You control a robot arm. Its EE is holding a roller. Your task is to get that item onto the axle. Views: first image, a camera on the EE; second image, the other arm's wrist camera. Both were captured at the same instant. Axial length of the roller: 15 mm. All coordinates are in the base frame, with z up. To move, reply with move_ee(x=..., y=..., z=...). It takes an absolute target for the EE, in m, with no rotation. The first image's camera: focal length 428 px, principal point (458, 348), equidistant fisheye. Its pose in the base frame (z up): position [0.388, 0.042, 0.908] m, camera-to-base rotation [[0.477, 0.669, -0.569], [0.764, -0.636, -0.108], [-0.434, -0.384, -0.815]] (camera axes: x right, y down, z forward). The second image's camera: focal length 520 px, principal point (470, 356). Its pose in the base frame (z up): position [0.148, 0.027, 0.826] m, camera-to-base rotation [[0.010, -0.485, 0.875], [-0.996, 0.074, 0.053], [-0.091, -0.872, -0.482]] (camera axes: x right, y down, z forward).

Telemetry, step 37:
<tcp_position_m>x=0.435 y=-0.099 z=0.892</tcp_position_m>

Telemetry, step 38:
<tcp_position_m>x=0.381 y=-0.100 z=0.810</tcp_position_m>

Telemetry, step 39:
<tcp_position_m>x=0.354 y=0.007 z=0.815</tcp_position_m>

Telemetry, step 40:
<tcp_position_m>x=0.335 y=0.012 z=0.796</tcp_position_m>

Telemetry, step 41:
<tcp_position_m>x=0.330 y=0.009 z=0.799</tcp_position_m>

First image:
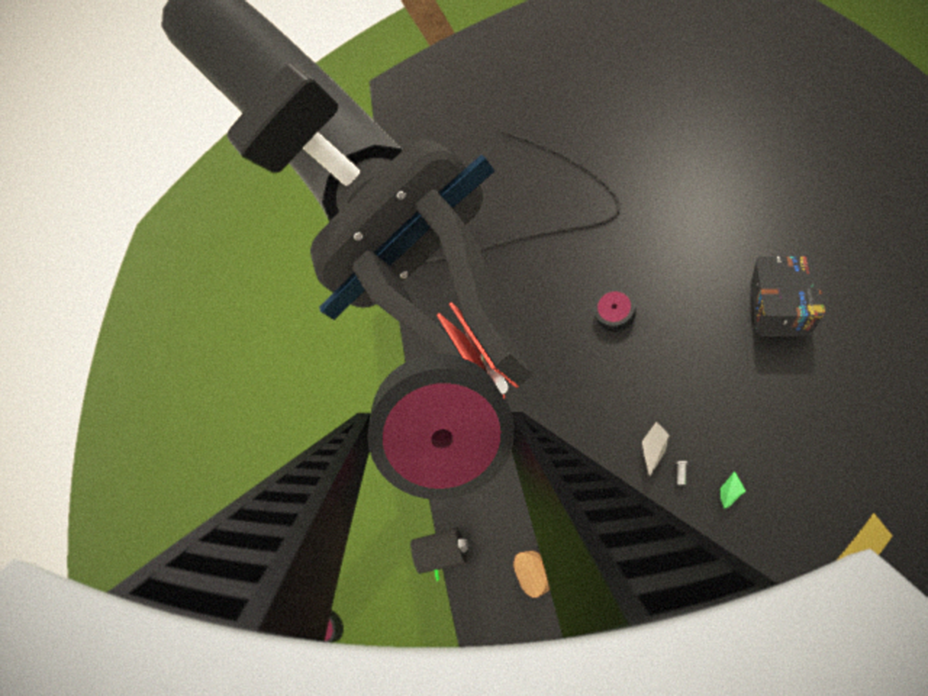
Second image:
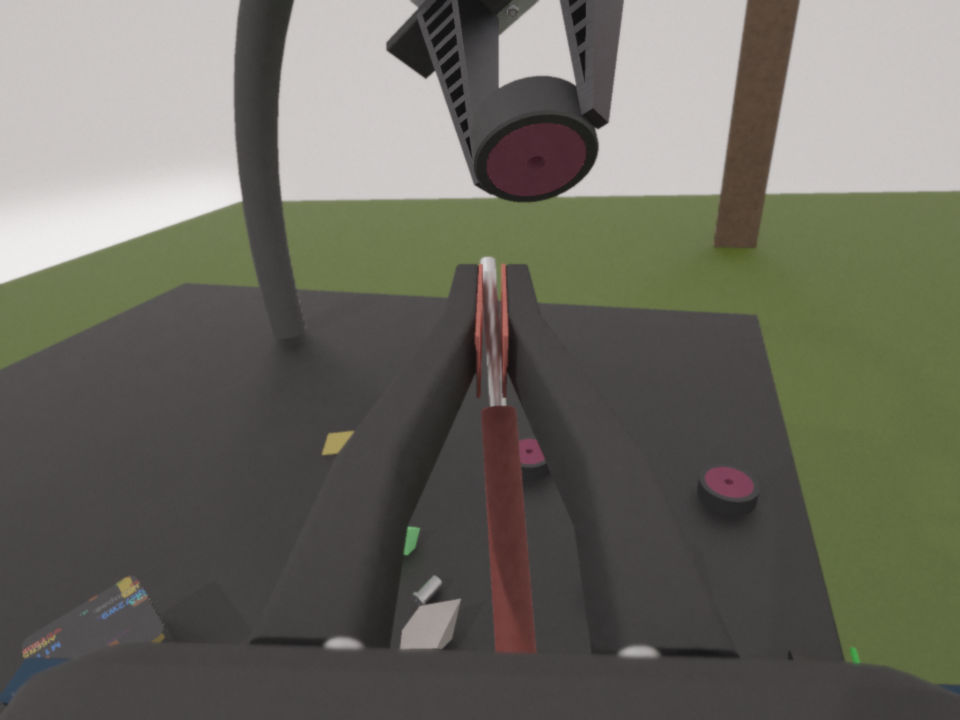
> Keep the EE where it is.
move_ee(x=0.330, y=0.009, z=0.799)
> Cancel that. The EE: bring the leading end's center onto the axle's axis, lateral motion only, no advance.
move_ee(x=0.340, y=0.027, z=0.788)
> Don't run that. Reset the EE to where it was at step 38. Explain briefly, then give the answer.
Now at x=0.330 y=0.009 z=0.799
Move by x=0.051 y=-0.109 z=0.011
x: 0.330 + 0.051 = 0.381
y: 0.009 - 0.109 = -0.100
z: 0.799 + 0.011 = 0.810
Final answer: move_ee(x=0.381, y=-0.100, z=0.810)
